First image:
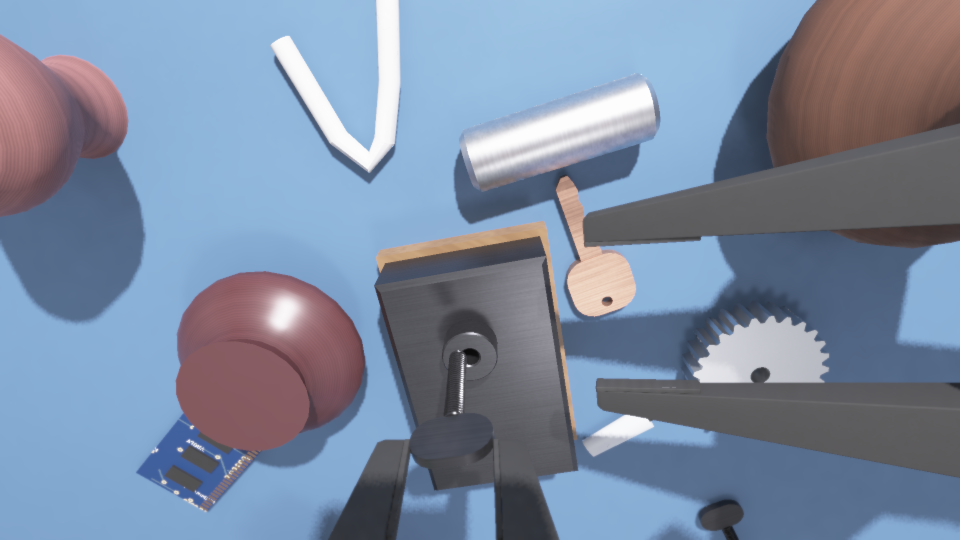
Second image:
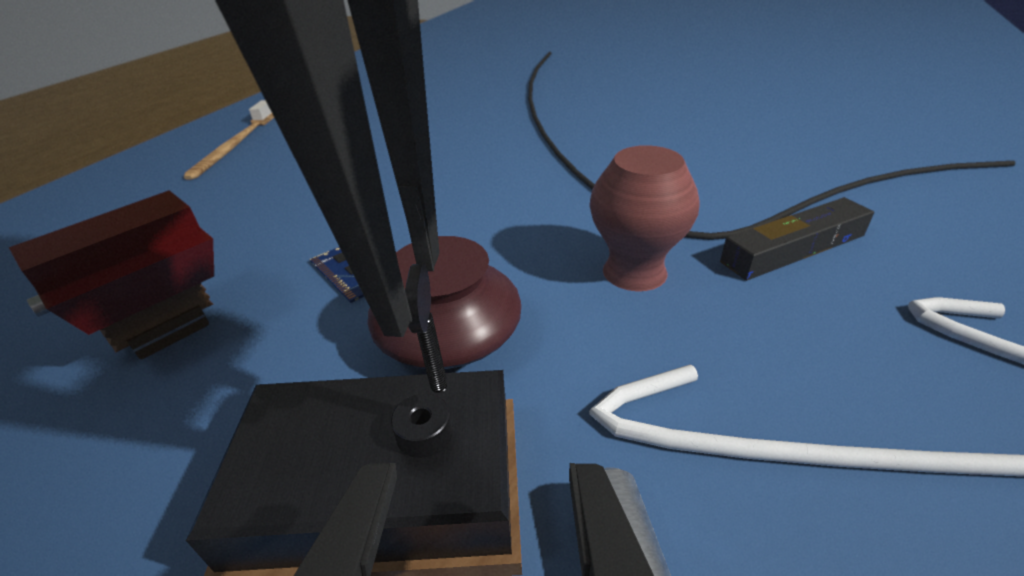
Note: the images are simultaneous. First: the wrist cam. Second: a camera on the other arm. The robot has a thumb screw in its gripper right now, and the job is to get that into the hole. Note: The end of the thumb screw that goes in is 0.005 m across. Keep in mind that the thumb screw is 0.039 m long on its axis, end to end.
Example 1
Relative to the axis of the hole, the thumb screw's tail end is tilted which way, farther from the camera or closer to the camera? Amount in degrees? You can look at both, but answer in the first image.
farther, 1°
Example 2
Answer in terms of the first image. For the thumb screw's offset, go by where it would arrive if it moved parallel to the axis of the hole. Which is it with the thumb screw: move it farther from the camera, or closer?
Move it farther from the camera, 6.1 mm.
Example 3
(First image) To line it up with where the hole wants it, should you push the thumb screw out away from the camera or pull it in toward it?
Push out
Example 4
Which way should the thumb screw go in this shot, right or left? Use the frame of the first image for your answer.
It should go right.
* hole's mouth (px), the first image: (469, 357)
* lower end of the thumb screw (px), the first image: (458, 357)
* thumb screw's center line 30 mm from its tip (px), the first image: (452, 432)
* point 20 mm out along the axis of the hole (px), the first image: (467, 398)
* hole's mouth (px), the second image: (420, 415)
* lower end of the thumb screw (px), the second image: (439, 386)
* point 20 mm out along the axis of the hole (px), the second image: (408, 367)
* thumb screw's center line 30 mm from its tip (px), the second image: (420, 305)
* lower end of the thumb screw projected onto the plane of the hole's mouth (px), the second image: (443, 409)
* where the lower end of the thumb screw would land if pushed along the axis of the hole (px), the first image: (459, 339)
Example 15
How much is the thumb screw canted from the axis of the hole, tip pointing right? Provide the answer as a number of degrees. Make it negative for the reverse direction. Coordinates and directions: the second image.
+1
